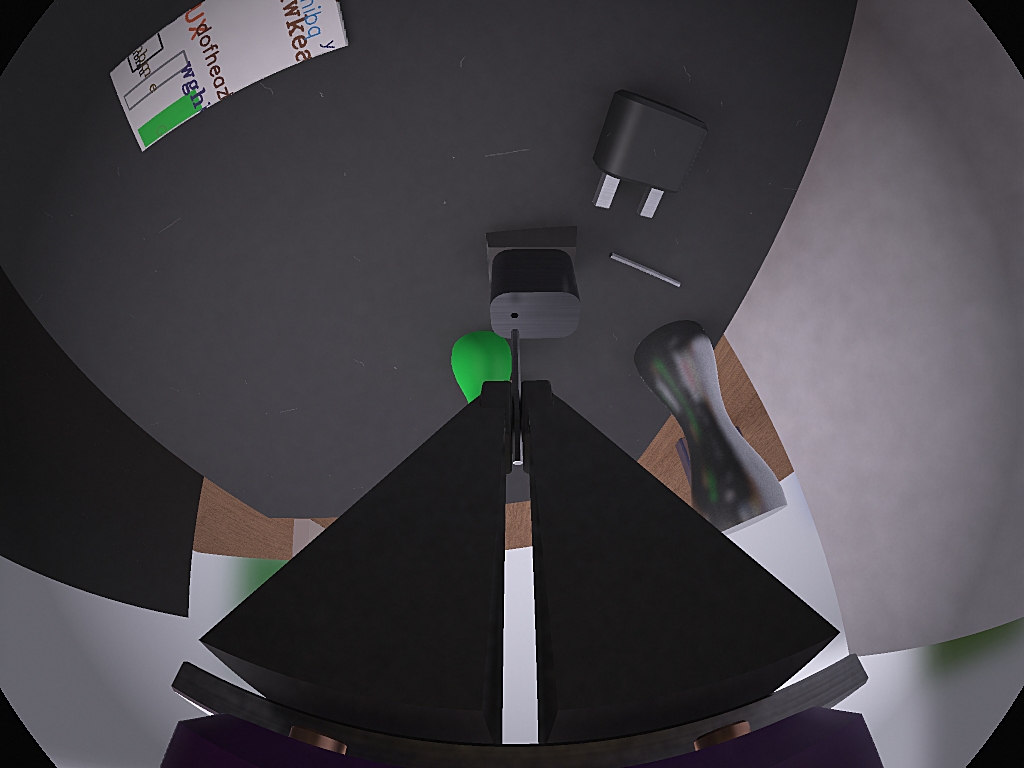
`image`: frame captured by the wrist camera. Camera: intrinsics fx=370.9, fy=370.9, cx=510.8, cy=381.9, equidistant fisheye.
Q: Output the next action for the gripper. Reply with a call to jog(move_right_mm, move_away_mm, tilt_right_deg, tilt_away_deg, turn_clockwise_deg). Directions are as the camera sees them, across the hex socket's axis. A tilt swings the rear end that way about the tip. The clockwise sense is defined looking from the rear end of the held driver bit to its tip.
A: jog(-0.1, 0.0, 0, 0, 0)

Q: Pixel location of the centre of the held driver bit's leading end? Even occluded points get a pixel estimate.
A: (515, 331)

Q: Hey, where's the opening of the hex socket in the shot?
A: (514, 315)

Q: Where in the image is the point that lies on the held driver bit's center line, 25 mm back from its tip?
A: (516, 385)

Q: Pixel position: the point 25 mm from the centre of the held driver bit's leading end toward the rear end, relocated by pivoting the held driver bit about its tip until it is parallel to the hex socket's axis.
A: (515, 385)

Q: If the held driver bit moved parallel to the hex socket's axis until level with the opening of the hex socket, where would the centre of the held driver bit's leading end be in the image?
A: (514, 315)
